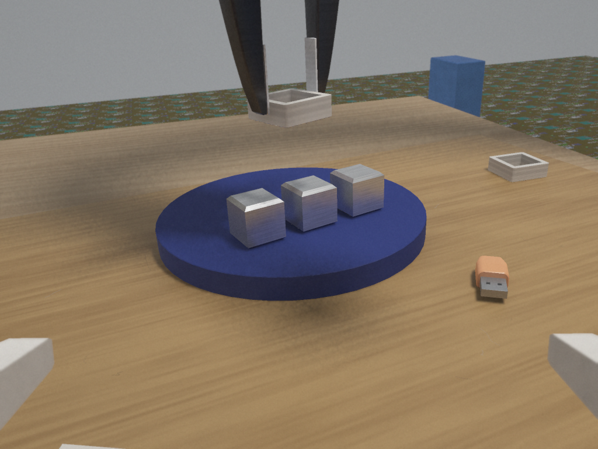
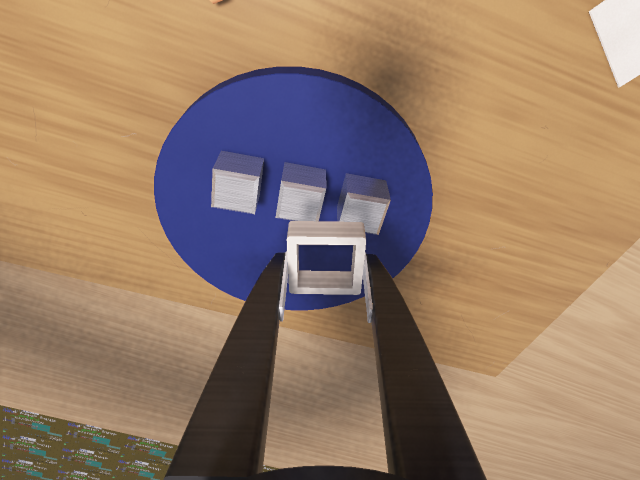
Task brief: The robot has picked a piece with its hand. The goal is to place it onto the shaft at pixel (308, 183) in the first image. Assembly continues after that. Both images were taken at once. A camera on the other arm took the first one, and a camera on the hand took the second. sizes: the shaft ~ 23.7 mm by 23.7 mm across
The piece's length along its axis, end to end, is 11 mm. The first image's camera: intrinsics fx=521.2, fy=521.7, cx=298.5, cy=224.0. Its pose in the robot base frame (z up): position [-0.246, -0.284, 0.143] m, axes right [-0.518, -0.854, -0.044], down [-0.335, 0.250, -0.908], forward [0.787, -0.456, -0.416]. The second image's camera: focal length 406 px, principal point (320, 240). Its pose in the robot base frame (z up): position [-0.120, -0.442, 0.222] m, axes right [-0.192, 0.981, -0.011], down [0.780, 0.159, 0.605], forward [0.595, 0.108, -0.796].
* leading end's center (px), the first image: (290, 117)
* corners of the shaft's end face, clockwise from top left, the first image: (285, 182), (313, 175), (332, 184), (302, 191)
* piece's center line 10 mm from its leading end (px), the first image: (289, 98)
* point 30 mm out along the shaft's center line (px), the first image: (306, 132)
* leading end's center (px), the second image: (325, 250)
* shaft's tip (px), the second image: (299, 205)
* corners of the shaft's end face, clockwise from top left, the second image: (284, 186), (321, 193), (314, 223), (279, 217)
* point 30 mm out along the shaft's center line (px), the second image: (296, 239)
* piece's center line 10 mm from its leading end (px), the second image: (325, 265)
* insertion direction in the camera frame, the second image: [0.01, -0.61, 0.80]
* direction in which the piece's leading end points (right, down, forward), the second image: [0.01, -0.61, 0.80]
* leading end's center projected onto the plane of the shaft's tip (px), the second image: (325, 201)
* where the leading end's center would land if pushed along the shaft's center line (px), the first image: (293, 190)
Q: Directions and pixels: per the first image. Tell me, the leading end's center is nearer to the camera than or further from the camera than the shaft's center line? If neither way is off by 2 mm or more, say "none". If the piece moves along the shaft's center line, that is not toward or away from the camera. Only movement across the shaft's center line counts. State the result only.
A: nearer
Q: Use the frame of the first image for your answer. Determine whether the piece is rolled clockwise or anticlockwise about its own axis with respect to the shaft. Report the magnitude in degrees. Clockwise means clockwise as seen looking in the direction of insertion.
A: 10 deg anticlockwise
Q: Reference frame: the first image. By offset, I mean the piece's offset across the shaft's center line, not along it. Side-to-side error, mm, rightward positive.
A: -8.5 mm
